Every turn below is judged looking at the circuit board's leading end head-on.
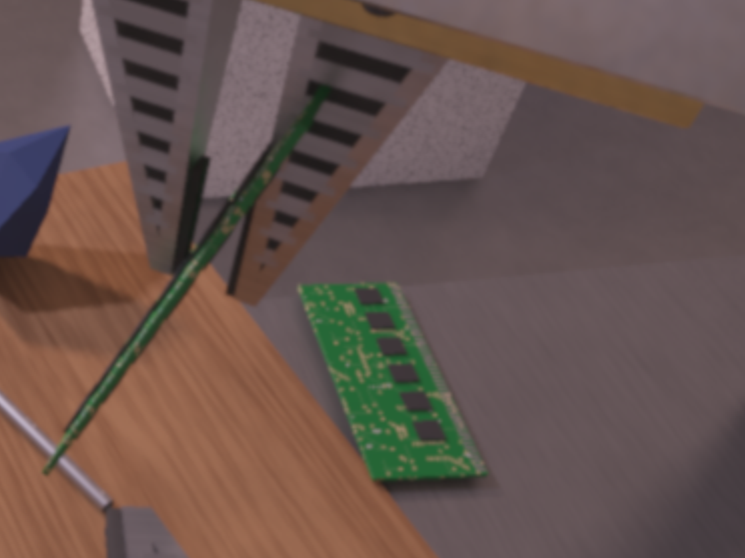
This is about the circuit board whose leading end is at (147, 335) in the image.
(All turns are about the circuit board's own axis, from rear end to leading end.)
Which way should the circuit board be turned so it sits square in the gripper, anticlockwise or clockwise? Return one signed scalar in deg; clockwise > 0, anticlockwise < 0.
-19
